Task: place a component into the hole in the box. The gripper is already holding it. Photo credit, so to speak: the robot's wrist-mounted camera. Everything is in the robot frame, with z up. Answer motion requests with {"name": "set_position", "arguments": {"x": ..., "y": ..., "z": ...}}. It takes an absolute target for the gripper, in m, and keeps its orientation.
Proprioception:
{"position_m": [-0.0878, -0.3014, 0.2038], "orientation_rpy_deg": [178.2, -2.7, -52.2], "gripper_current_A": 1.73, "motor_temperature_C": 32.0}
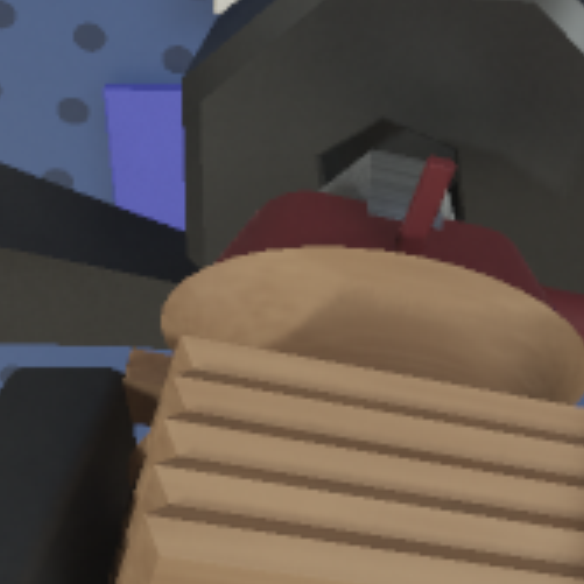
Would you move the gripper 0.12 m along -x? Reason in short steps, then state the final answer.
Now at [-0.0878, -0.3014, 0.2038]
Move by [-0.1200, 0.0000, 0.0000]
x: -0.0878 - 0.1200 = -0.2078
y: -0.3014 + 0.0000 = -0.3014
z: 0.2038 + 0.0000 = 0.2038
Final answer: {"name": "set_position", "arguments": {"x": -0.2078, "y": -0.3014, "z": 0.2038}}
